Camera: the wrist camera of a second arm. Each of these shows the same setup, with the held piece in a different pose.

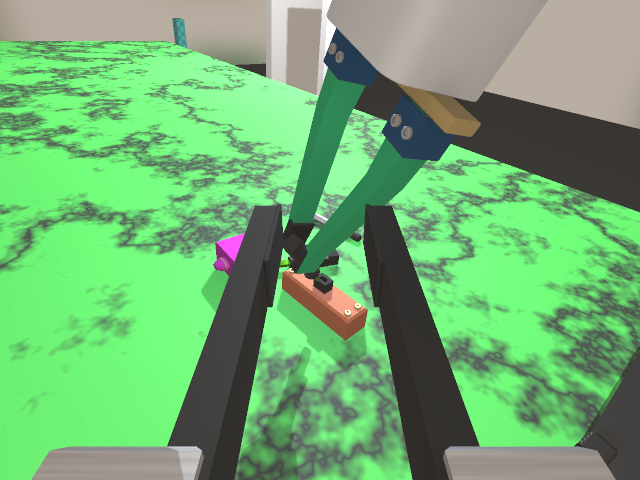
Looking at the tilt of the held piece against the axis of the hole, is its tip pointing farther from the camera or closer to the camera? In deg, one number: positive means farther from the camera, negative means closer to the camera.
28.9
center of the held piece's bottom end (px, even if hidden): (316, 278)
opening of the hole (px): (323, 279)
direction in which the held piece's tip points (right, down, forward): [0.25, 0.47, 0.85]

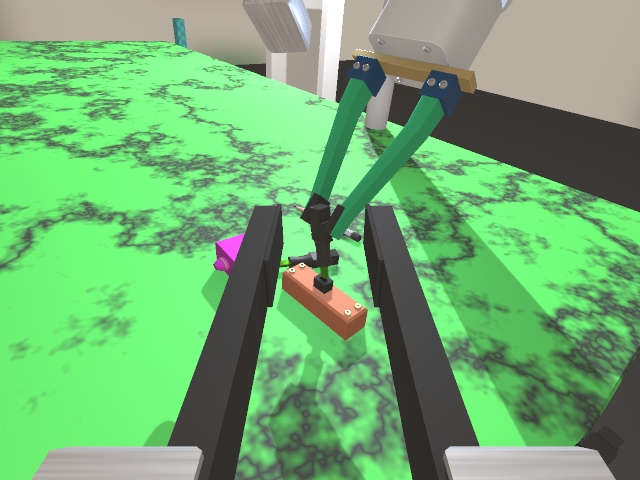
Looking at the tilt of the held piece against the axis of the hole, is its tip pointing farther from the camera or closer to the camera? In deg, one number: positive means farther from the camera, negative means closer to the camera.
-8.0
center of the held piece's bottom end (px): (325, 277)
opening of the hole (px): (323, 279)
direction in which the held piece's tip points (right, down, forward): [0.07, 0.90, 0.42]

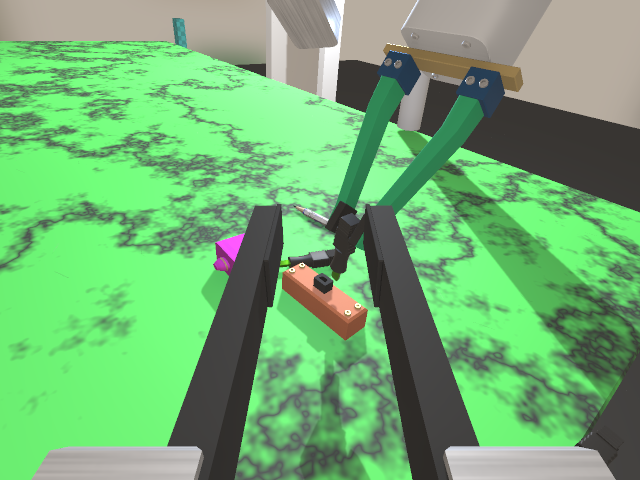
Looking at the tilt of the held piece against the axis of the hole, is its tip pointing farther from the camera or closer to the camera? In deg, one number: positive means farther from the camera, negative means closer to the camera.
7.7
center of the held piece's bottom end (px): (335, 278)
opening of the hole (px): (323, 279)
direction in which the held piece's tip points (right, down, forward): [-0.16, 0.74, 0.66]

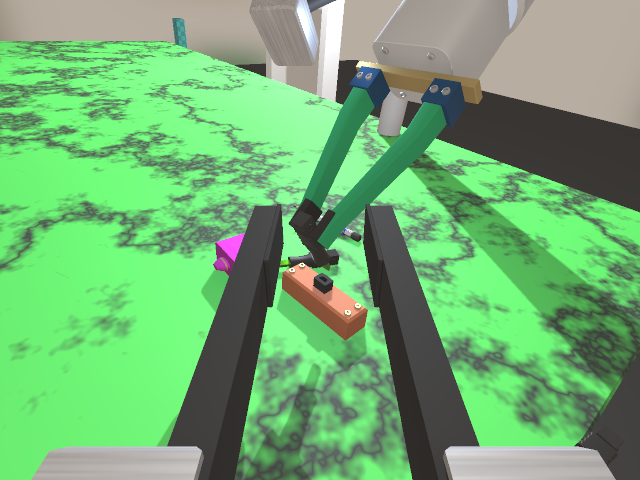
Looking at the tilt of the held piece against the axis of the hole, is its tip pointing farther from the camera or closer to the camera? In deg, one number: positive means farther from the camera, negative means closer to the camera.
19.7
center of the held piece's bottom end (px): (327, 268)
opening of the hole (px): (323, 279)
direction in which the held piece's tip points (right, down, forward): [0.30, 0.60, 0.74]

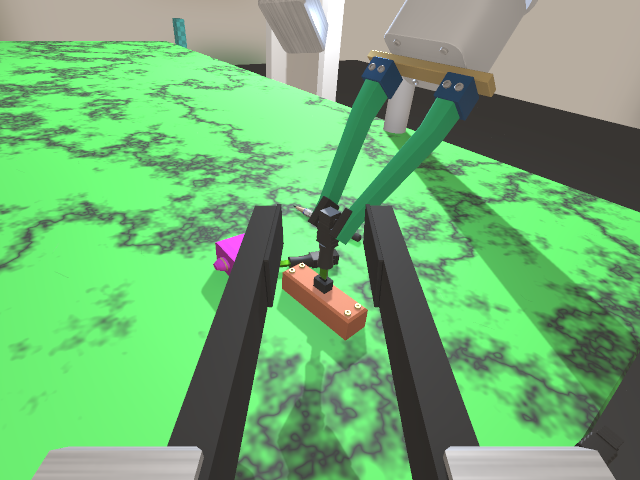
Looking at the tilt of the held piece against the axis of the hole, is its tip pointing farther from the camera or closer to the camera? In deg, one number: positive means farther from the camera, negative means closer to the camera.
0.0
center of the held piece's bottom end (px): (323, 277)
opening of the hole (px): (323, 279)
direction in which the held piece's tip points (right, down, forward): [-0.08, 0.83, 0.55]

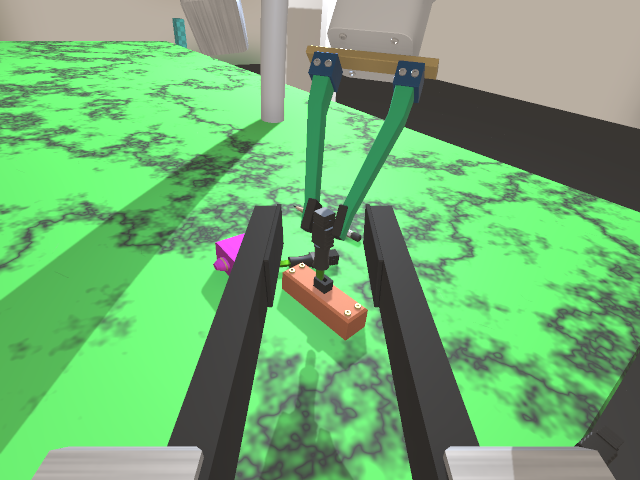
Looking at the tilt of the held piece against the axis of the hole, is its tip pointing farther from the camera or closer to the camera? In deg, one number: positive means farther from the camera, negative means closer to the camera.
0.6
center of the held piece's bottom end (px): (320, 278)
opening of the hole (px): (323, 279)
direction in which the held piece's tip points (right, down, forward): [-0.06, 0.83, 0.56]

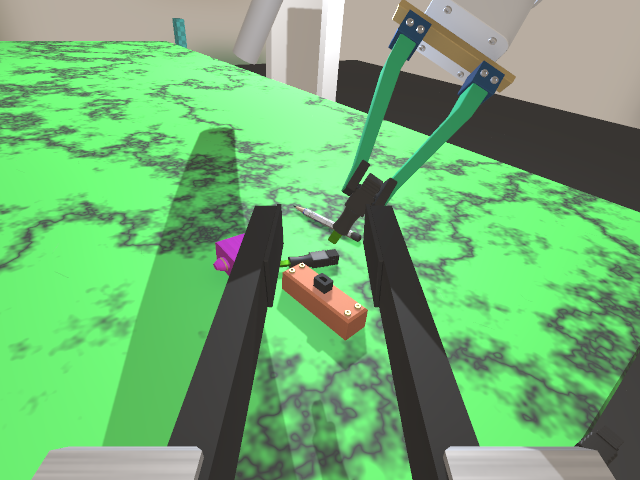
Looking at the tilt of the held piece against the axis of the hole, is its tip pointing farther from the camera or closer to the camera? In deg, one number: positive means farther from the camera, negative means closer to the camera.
1.8
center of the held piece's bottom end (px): (331, 241)
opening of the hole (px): (323, 279)
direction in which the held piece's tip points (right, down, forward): [-0.48, 0.70, 0.53]

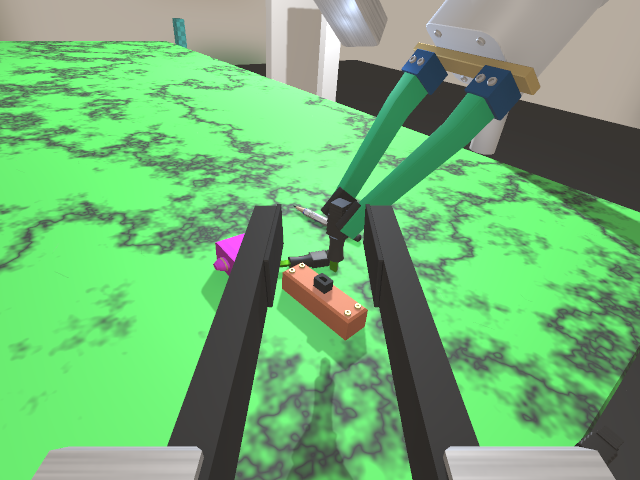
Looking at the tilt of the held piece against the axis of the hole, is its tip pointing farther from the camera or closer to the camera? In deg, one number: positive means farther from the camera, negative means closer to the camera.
0.4
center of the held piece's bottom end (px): (333, 270)
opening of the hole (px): (323, 279)
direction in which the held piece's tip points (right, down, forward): [-0.07, 0.83, 0.55]
